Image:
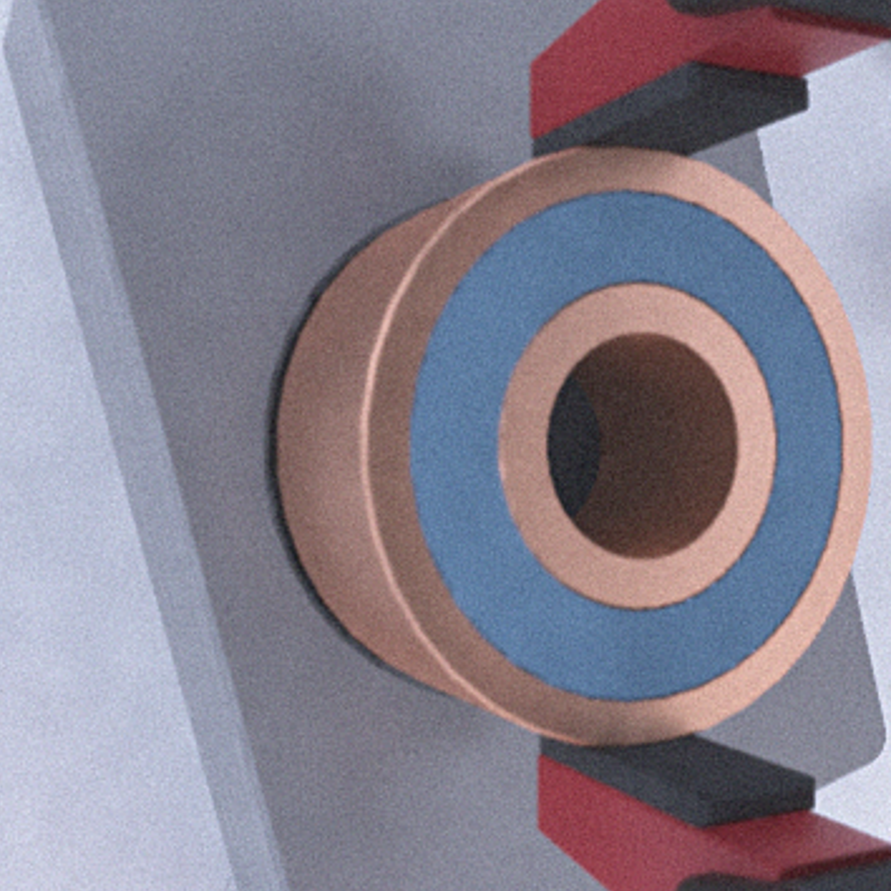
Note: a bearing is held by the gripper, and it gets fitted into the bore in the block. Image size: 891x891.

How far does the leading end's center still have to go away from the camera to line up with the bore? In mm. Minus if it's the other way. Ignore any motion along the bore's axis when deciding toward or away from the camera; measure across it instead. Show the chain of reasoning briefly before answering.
Leading end at [519, 447], bore at [510, 447]
Gap along the axis ≈ 3.5 mm
Pushed straight in, it lands at [502, 447]
Its miss has a component of 8.3 px toward the camera
Scale that way ≈ 9.86 px/mm
Offset = 8.3 / 9.86 = 0.8 mm
Answer: 0.8
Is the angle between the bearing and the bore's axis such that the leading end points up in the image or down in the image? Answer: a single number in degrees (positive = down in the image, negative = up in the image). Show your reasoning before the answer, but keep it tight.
Leading end at [519, 447]
10 mm back along its center line: [577, 446]
If it were straight, that would be at [577, 445]
The difference has a component of 0.9 px down in the image
At about 12.48 px/mm, that's 0.9 / 12.48 = 0.1 mm
Its rear end leans asin(0.1 / 10) = 1° that way, so its leading end points up in the image
Answer: -1
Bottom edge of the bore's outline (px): [516, 691]
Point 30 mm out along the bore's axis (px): [711, 442]
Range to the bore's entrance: 10.8 cm
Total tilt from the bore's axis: 0 degrees
